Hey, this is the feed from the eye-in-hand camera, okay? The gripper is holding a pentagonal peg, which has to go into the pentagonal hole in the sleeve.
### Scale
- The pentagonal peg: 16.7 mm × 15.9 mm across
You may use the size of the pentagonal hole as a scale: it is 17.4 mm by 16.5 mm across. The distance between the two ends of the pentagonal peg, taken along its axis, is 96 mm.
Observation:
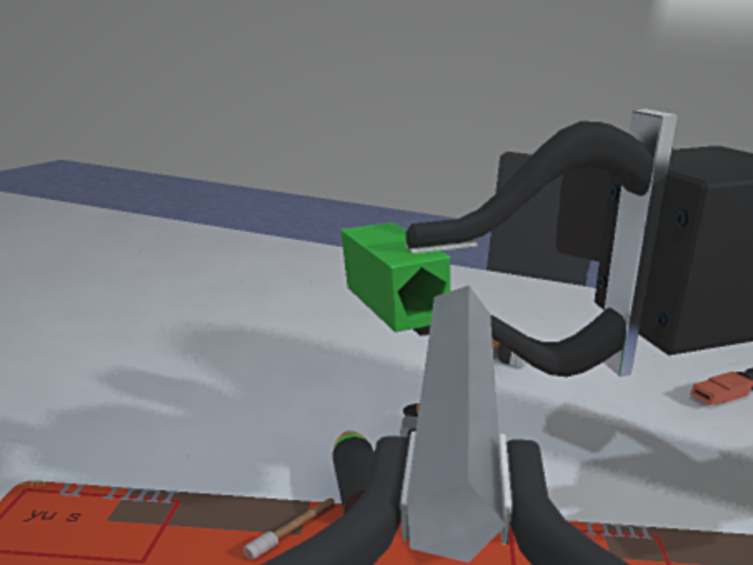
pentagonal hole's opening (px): (422, 295)
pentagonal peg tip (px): (459, 314)
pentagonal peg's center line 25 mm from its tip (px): (458, 349)
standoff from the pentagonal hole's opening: 27 mm
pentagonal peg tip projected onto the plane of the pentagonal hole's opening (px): (421, 286)
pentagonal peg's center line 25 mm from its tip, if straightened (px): (503, 346)
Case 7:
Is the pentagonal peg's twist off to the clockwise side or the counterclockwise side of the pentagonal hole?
clockwise
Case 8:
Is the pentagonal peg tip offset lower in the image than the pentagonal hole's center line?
no
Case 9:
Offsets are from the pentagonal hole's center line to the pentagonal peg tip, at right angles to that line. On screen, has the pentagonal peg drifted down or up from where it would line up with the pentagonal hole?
Up
